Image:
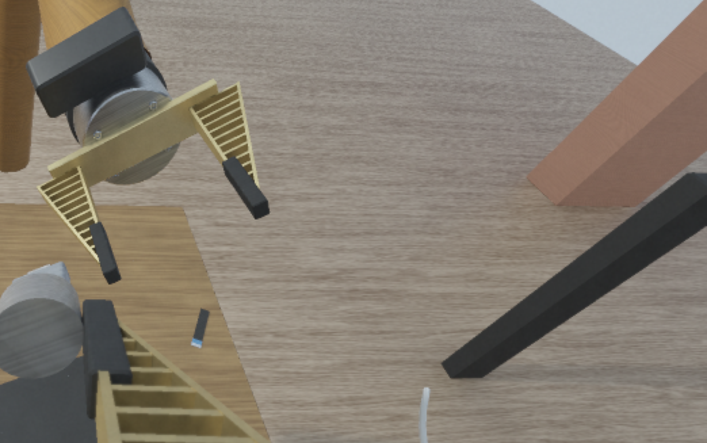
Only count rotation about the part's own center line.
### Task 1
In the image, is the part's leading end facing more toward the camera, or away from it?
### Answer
Away

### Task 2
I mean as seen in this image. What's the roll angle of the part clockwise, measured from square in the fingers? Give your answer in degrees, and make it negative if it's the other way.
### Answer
-22

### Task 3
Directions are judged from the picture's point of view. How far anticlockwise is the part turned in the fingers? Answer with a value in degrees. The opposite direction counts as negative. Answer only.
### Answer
22

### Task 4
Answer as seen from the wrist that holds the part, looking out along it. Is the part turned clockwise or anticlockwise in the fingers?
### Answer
Anticlockwise
